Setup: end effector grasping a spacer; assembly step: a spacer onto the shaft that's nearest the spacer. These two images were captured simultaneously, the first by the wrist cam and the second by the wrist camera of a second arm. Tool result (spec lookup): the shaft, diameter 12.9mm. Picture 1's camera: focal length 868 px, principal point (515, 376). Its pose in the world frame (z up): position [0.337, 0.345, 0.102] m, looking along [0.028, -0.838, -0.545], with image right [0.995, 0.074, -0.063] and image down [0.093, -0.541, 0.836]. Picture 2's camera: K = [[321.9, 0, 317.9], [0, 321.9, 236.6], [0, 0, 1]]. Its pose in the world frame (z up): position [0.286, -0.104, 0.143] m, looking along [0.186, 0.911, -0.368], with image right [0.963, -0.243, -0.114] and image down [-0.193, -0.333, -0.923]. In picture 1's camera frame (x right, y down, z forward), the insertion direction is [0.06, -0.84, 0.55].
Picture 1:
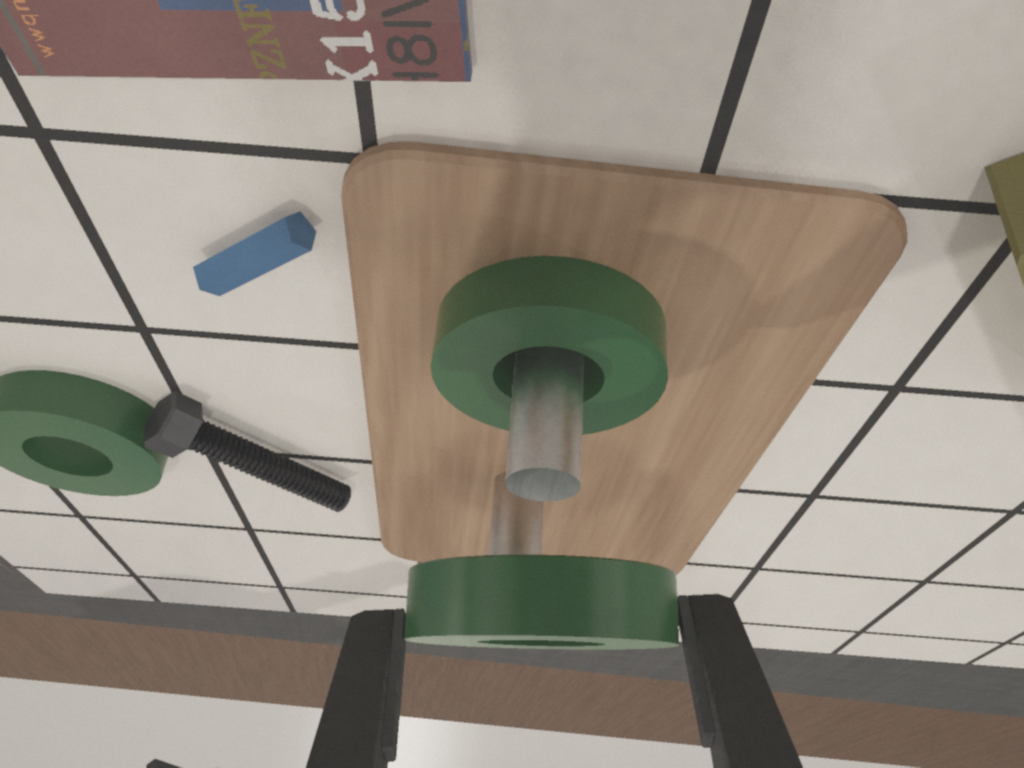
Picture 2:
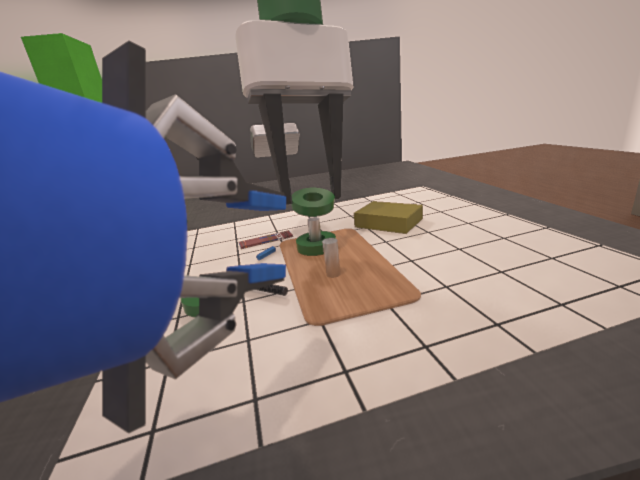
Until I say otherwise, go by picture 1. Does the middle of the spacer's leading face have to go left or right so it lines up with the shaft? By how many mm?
Left, 1 mm
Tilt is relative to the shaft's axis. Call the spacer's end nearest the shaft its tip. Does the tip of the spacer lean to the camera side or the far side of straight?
It leans to the camera side, by 14°.
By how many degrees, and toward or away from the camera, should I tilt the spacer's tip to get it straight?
14 degrees, away from the camera.
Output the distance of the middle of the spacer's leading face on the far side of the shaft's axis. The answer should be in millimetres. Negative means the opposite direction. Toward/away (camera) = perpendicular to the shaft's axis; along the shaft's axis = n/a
3
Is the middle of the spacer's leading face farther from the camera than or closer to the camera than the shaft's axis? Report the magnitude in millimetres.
Farther, 3 mm
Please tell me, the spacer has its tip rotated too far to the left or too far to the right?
Too far to the left.
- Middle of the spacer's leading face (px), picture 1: (541, 573)
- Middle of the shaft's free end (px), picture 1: (542, 485)
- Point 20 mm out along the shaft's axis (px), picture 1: (537, 599)
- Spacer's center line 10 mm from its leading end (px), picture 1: (541, 636)
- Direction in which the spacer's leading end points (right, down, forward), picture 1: [0.02, -0.94, 0.34]
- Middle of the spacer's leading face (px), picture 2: (312, 206)
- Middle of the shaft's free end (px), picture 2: (313, 219)
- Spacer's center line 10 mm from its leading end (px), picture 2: (312, 197)
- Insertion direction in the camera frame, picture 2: [0.11, 0.92, 0.37]
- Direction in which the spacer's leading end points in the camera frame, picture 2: [0.00, 0.83, 0.56]
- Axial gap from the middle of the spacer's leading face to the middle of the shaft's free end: 15 mm
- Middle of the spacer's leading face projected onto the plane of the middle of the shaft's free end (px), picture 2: (314, 219)
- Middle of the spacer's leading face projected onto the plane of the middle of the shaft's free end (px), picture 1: (545, 492)
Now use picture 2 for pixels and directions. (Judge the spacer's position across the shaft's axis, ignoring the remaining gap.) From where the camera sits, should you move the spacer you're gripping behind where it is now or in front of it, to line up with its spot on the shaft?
Behind
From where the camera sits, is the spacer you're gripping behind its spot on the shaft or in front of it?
In front
